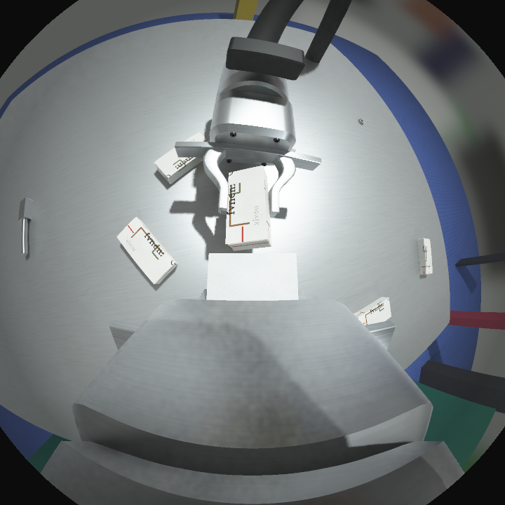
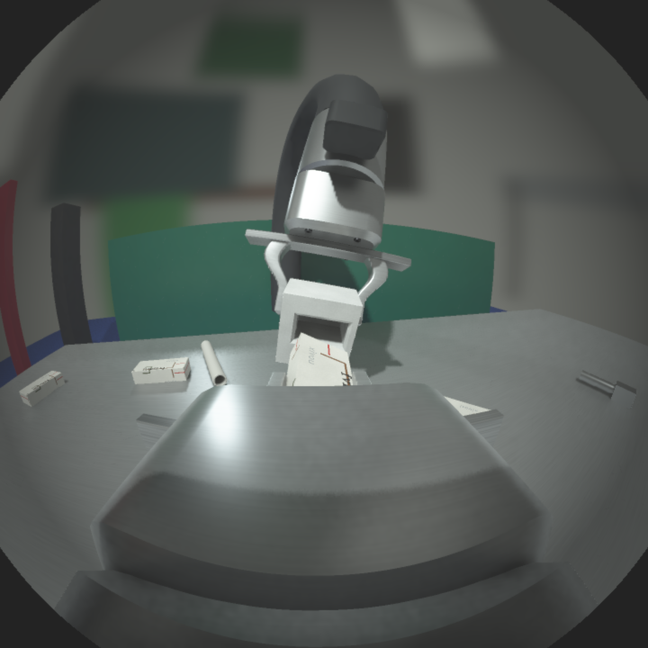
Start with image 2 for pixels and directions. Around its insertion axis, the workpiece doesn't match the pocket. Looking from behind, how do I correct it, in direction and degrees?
Counter-clockwise by 16.7°

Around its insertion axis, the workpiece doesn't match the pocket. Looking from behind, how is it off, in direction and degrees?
Clockwise by 16.7°

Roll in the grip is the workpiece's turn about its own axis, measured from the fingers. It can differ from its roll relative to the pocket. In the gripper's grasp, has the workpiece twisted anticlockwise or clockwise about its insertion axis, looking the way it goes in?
Clockwise

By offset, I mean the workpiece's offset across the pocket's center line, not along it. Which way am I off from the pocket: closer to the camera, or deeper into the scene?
Deeper into the scene.

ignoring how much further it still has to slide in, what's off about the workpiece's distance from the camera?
it's too far
